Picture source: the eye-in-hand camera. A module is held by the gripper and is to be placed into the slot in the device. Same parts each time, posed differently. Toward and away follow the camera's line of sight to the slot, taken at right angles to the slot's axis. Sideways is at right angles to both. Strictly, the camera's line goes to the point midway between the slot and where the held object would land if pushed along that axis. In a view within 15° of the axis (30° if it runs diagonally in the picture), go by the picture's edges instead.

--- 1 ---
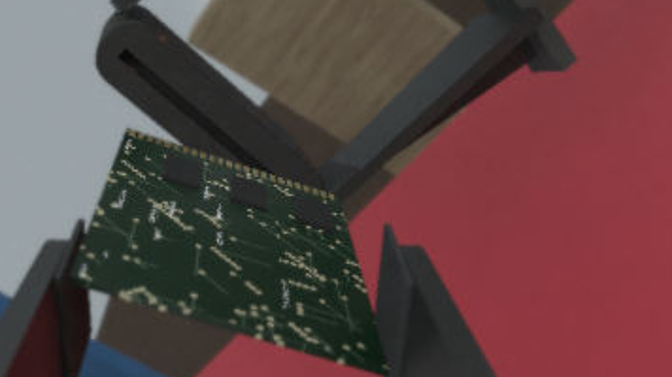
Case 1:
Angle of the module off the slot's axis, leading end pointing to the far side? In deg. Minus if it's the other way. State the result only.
-2

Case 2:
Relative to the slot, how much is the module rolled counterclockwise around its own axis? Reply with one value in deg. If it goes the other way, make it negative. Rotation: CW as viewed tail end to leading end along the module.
23

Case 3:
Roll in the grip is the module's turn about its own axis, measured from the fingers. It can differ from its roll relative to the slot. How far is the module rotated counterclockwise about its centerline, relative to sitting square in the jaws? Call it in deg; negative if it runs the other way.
-18
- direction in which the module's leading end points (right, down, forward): [0.02, -0.43, 0.90]

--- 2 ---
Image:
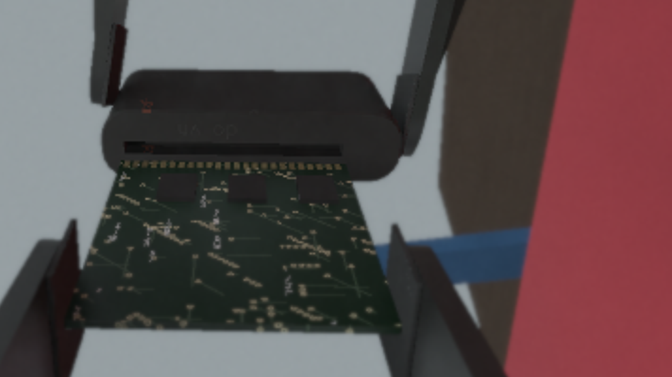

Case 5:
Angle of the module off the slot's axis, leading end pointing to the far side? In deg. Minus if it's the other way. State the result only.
0

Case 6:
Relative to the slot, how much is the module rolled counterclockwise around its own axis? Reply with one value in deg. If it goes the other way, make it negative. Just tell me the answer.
0

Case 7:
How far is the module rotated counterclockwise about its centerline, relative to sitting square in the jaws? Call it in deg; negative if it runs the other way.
0
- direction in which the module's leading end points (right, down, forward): [0.02, -0.43, 0.90]

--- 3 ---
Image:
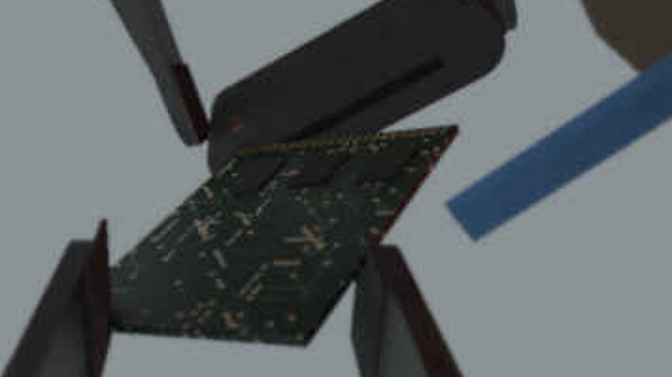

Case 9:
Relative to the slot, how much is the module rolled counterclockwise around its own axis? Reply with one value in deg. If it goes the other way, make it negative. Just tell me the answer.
-11

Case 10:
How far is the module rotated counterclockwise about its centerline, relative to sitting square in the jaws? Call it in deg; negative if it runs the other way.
23
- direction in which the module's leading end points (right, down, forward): [0.51, -0.52, 0.68]

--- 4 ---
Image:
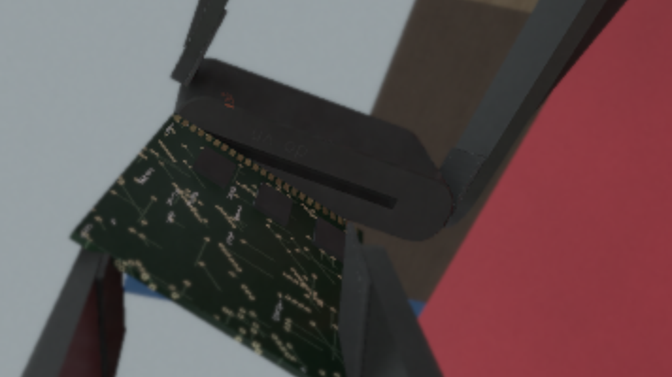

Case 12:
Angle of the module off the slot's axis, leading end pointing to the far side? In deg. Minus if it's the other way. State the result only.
4

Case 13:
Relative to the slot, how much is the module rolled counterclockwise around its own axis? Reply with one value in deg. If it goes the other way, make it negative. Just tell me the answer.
-10

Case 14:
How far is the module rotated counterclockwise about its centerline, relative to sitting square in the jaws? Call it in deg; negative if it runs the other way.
-30
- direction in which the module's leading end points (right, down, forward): [0.18, -0.39, 0.90]

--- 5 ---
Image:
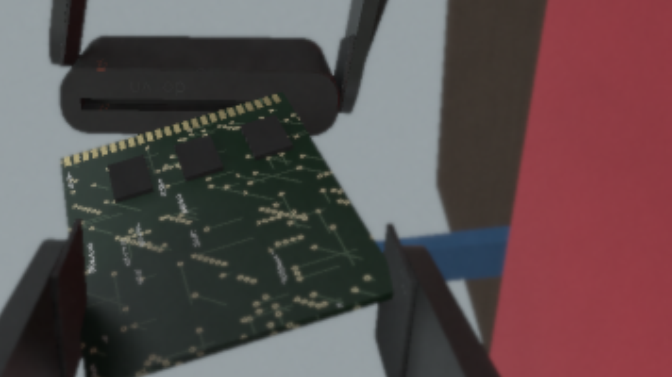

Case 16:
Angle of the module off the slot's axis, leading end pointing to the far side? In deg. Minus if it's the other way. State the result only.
-8

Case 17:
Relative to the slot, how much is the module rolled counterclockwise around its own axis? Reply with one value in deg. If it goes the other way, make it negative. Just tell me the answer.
14

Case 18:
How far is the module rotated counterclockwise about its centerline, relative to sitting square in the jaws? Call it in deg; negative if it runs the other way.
13
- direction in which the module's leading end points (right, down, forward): [-0.21, -0.58, 0.79]
